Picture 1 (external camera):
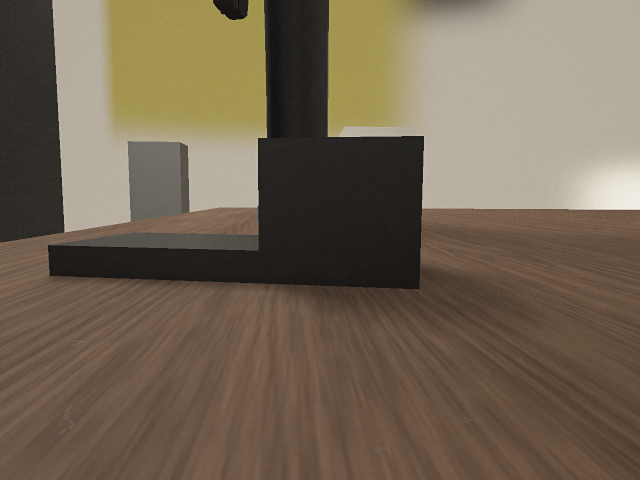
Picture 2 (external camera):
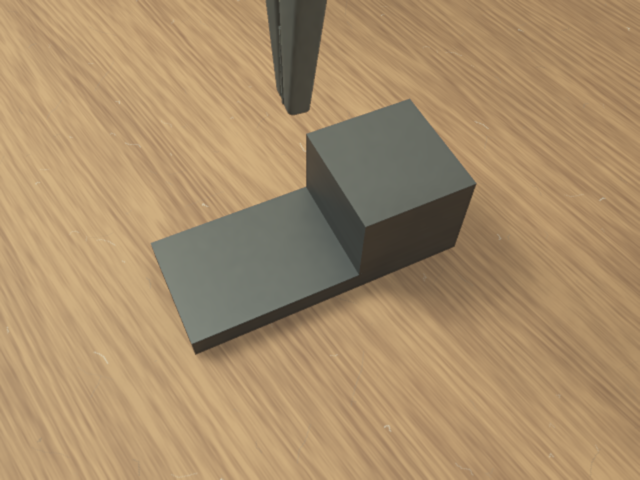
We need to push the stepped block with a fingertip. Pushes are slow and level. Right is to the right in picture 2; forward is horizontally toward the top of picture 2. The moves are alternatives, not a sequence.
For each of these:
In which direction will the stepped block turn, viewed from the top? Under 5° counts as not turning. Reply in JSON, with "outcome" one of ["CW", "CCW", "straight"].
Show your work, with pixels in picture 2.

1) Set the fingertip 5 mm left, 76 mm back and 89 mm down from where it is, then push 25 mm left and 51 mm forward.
Center of mass: [350, 211]
Path: [278, 413] to [224, 296]
Looking along the push, its line passes 65 mm left of the center of mass.
Pushing on the left turns it clockwise.
Answer: {"outcome": "CW"}

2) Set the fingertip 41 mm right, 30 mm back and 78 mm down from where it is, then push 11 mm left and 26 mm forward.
Center of mass: [350, 211]
Path: [394, 295] to [365, 241]
The line of the push goes through the center of mass.
That leaves almost no lever to turn it.
Answer: {"outcome": "straight"}
